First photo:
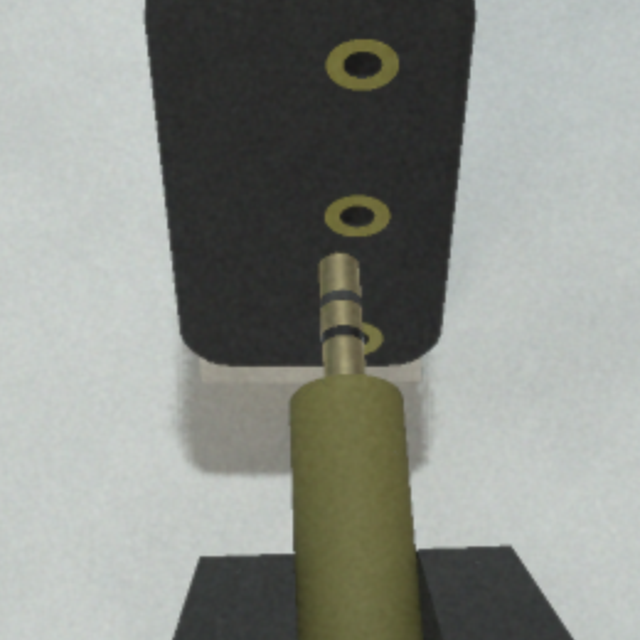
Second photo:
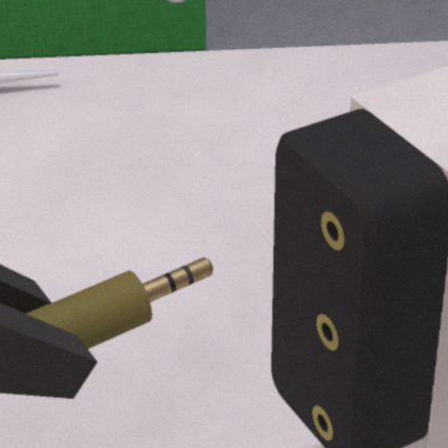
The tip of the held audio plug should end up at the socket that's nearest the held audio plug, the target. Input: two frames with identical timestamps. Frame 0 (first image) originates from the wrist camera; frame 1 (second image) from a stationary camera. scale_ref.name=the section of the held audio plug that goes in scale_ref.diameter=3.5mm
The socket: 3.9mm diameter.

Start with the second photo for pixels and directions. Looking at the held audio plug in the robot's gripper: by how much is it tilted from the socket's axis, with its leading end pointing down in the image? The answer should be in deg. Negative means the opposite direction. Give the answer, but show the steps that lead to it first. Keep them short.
Leading end at (209, 265)
20 mm back along its center line: (106, 310)
If it were straight, that would be at (104, 303)
The difference has a component of 6.9 px down in the image
At about 6.06 px/mm, that's 6.9 / 6.06 = 1.1 mm
Its rear end leans asin(1.1 / 20) = 3° that way, so its leading end points up in the image
Answer: -3
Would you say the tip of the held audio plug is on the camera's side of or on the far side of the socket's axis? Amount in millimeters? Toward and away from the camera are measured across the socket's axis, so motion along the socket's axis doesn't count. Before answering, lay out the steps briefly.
The second photo: leading end at (209, 265), socket at (332, 230)
The first photo: leading end at (338, 260), socket at (362, 64)
Let g be the gap along the axis, d the offset away from the second photo's camera, and s the offset downward in the second photo
s ≈ -1.7 mm
In the second photo it looks 21.9 mm out along the axis: 0.88 g + 0.47 d = 21.9
In the first photo it looks -2.7 mm across the axis (right is positive): -0.77 d + 0.64 s = -2.7
Solving: g = 23.8 mm, d = 2.1 mm
Answer: far side, 2.1 mm
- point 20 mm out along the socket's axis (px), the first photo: (367, 225)
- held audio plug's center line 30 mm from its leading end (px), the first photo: (357, 593)
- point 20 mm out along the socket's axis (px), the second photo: (236, 266)
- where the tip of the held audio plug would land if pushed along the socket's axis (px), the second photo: (324, 223)
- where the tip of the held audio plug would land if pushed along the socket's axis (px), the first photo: (335, 65)
